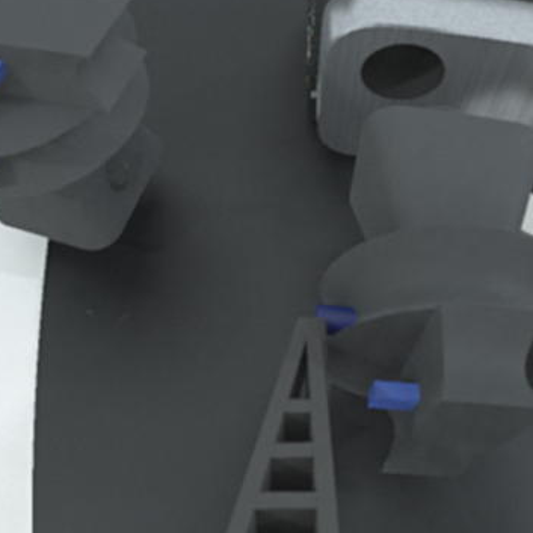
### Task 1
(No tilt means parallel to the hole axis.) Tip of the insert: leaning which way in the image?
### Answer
Right
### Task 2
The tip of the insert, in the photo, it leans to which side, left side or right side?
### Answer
right
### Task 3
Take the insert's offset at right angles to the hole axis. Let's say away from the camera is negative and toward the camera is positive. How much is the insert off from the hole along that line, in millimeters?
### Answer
-4.9 mm
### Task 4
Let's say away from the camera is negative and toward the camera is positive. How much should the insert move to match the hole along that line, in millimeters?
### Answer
+4.9 mm
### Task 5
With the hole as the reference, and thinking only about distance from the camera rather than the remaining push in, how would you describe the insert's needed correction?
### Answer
Closer to the camera
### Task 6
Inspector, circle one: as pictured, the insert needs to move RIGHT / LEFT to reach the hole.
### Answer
Left
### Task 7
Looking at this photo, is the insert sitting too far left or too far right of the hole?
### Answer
It's sitting too far right.
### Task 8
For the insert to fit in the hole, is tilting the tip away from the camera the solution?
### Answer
No
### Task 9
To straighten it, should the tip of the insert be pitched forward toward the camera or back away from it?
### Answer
The tip should be pitched forward toward the camera.
